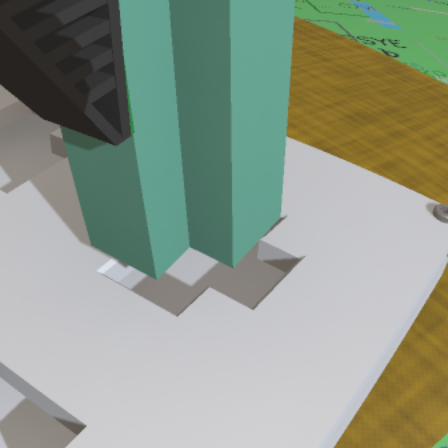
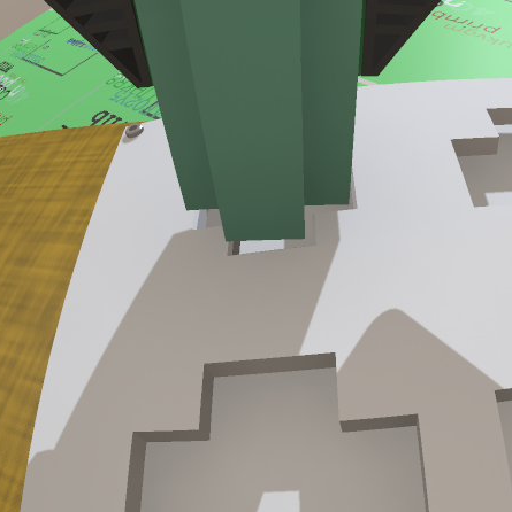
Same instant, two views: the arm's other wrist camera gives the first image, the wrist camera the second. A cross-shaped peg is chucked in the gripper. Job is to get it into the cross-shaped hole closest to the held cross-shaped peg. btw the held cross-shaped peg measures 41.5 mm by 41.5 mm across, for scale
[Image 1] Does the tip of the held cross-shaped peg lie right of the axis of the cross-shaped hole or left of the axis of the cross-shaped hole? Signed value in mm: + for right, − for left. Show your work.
Leading end at [181, 206], cross-shaped hole at [198, 239]
Gap along the axis ≈ 7.6 mm
Pushed straight in, it lands at [181, 232]
Its miss has a component of 17.4 px left
Scale that way ≈ 4.22 px/mm
Offset = 17.4 / 4.22 = 4.1 mm
Answer: -4.1
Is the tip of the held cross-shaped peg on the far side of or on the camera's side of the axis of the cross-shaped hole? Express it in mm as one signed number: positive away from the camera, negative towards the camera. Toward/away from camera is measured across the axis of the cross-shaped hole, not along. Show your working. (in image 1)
Image 1: leading end at [181, 206], cross-shaped hole at [198, 239]
Image 2: leading end at [267, 181], cross-shaped hole at [273, 189]
Let g be the gap along the axis, d the offset away from image 1's camera, and s the offset to the right in image 1
s ≈ -4.1 mm
In image 1 it looks 7.5 mm out along the axis: 0.78 g + 0.63 d + 0.01 s = 7.5
In image 2 it looks -0.8 mm across the axis (right is positive): -0.91 d - 0.41 s = -0.8
Solving: g = 7.5 mm, d = 2.7 mm
Answer: 2.7
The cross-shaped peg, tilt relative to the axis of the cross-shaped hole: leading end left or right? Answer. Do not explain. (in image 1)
right
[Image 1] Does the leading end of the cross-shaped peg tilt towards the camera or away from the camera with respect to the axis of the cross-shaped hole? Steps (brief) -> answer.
If it were straight, the cross-shaped peg would be seen about 54° from end-on
It's seen about 49° from end-on
Its upper end leans 54 - 49 = 5° towards the camera, so its leading end points away from the camera
Answer: away
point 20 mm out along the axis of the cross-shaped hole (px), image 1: [202, 167]
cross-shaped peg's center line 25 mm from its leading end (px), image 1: [173, 116]
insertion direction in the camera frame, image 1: [-0.09, 0.62, 0.78]
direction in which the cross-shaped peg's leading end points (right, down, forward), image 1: [0.00, 0.53, 0.85]
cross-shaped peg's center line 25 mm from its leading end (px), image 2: [260, 103]
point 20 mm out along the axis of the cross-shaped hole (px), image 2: [257, 134]
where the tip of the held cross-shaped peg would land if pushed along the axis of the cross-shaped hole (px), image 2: [273, 201]
